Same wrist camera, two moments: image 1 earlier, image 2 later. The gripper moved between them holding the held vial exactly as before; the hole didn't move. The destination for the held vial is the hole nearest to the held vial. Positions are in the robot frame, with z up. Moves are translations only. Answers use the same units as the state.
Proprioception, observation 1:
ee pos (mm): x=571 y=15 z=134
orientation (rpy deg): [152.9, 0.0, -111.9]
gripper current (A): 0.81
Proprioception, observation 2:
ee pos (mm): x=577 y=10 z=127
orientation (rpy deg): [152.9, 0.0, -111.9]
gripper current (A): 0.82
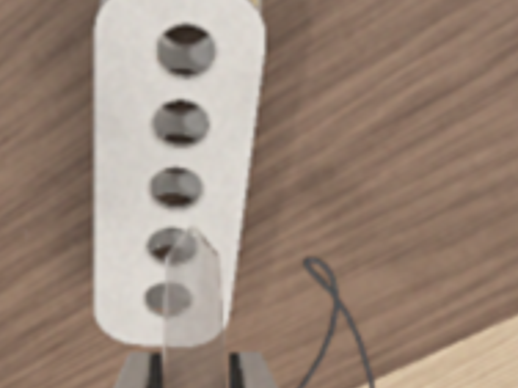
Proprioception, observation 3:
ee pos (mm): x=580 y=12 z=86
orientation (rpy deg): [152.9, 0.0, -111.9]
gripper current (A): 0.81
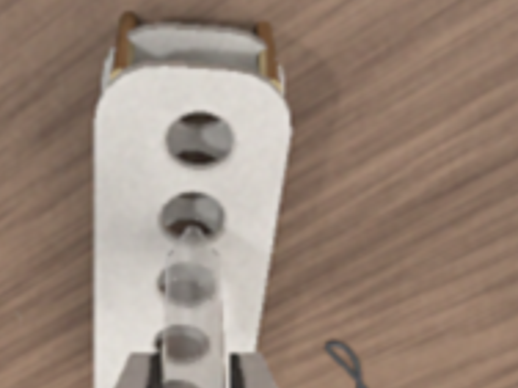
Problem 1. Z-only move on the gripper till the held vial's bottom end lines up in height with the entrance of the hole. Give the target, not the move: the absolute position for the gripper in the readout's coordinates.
x=580 y=12 z=86
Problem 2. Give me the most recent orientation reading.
[152.9, 0.0, -111.9]
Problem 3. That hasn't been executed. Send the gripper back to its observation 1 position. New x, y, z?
x=571 y=15 z=134
